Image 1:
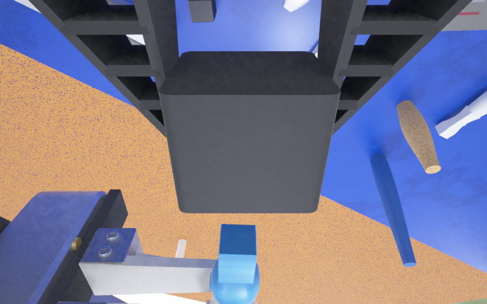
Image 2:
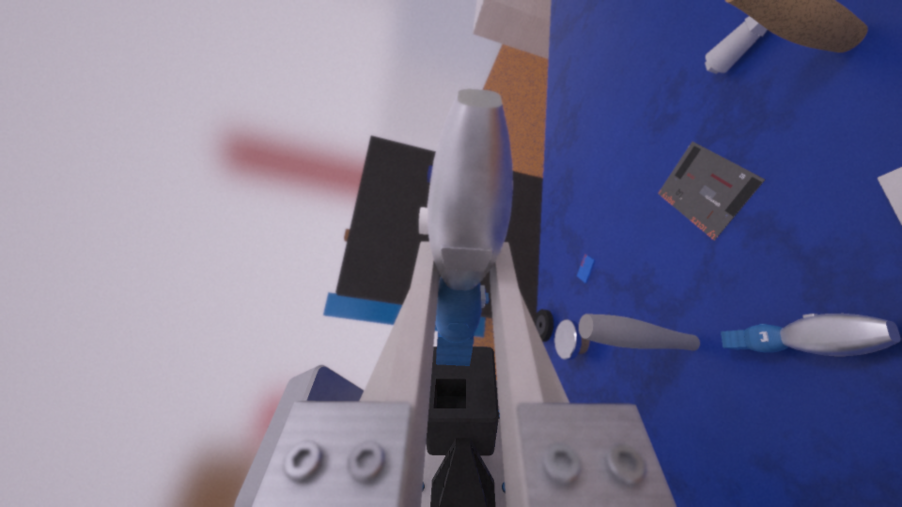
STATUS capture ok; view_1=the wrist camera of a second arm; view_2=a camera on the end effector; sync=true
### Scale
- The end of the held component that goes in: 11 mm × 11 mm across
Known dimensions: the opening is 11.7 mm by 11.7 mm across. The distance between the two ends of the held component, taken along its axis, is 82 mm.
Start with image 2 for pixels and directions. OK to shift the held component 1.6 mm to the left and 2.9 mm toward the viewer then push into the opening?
No. Tilt the held component's tail end 4.3 deg to the left and 3.3 deg away from the viewer, pivoting on its tip. Then make that move, and guide it straight in.
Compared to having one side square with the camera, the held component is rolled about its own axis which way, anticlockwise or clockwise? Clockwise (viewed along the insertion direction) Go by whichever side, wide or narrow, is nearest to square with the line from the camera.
Anticlockwise
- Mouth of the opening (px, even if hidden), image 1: [225, 186]
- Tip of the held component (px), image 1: [238, 238]
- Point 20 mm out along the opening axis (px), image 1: [227, 239]
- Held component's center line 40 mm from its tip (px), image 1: [233, 300]
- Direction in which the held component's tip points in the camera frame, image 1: [0.05, -0.78, -0.62]
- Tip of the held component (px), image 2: [453, 351]
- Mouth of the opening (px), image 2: [450, 393]
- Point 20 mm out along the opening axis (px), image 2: [448, 361]
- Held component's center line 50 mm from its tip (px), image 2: [465, 236]
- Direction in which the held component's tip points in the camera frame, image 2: [-0.07, 0.74, 0.67]
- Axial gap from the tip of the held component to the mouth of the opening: 21.5 mm
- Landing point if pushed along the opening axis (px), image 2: [454, 385]
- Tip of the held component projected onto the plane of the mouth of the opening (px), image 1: [237, 183]
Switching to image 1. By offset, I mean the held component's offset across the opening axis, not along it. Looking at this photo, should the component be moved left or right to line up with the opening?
It should be moved left.
